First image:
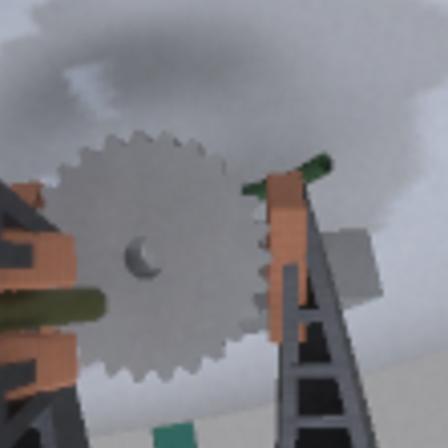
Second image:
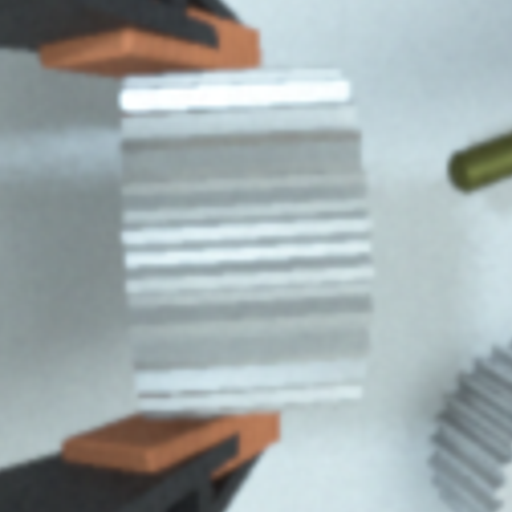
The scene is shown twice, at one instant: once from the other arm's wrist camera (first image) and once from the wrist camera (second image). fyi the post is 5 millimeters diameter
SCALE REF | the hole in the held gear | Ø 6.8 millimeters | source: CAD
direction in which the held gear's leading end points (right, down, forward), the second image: [1.00, -0.05, 0.02]
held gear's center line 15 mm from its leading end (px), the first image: (155, 252)
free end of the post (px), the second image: (452, 176)
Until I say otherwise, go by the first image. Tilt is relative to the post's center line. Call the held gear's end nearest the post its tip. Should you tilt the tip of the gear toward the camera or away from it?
away
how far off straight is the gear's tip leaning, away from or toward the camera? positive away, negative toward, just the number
-16°
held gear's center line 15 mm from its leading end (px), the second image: (211, 242)
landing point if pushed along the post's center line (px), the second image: (440, 198)
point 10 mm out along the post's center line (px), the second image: (371, 205)
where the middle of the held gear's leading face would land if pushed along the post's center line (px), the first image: (110, 256)
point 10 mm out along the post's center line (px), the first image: (123, 301)
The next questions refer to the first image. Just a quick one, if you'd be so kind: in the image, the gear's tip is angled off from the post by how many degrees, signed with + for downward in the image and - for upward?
+4°
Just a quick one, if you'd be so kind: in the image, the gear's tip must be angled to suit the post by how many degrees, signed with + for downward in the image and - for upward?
-4°
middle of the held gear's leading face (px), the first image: (145, 257)
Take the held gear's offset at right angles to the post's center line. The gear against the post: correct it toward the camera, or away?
away
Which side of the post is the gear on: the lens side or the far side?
the lens side
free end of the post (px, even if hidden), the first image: (95, 303)
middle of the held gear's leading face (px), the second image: (339, 235)
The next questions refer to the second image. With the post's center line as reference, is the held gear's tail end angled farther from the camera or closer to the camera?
farther
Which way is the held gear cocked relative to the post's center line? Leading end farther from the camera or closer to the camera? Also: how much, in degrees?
2 degrees closer
